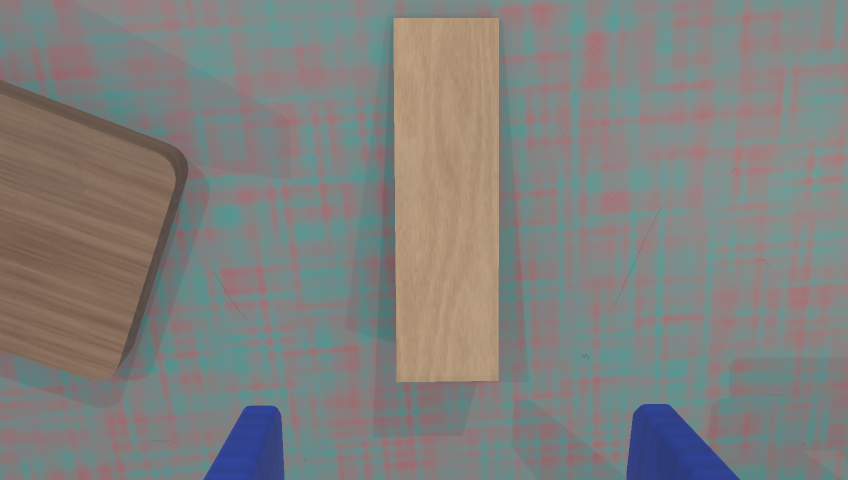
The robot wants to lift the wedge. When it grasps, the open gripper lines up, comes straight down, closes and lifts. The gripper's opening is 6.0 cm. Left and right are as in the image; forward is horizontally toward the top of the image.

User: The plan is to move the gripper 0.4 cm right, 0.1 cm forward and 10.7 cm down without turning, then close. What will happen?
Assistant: It's held firmly, and lifts cleanly.

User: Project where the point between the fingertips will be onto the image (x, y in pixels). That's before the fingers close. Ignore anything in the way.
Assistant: (446, 248)

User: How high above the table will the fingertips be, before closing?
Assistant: 1.6 cm
